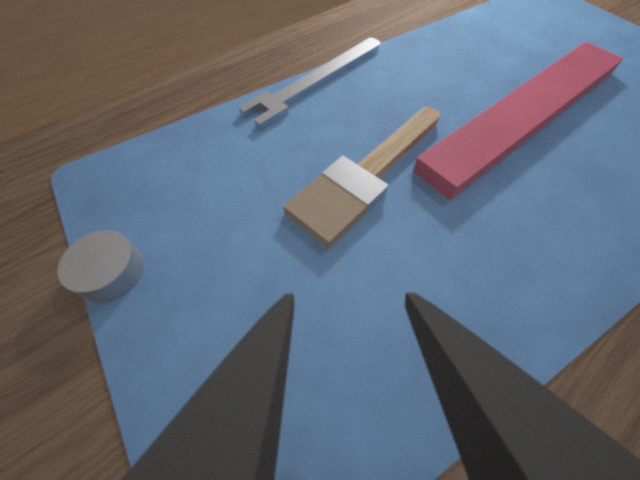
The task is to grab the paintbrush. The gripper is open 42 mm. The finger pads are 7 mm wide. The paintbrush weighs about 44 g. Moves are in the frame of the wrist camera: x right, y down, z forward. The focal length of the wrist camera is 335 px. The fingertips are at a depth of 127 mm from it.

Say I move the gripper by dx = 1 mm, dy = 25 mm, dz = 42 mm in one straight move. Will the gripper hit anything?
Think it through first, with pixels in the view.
Path of the gripper's tip: [349, 299] to [343, 334]
Height above the table: 101 mm to 52 mm
Nothing is in the way.
Answer: No
